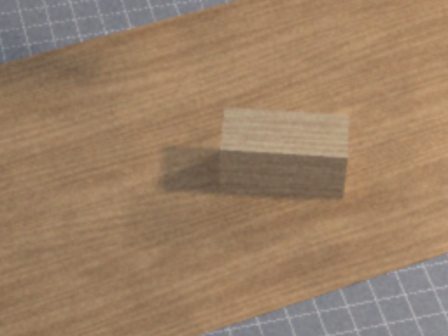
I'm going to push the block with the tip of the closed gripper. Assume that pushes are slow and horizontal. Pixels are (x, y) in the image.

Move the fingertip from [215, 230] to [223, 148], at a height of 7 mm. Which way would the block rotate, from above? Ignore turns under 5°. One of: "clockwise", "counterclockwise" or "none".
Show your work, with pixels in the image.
In the image, it goes mostly up.
The center of mass is at [283, 153]. Projected to the push's height, it's at [283, 164].
The push's line passes left of the center of mass.
Pushing up, left of the center of mass, turns it clockwise.
Answer: clockwise
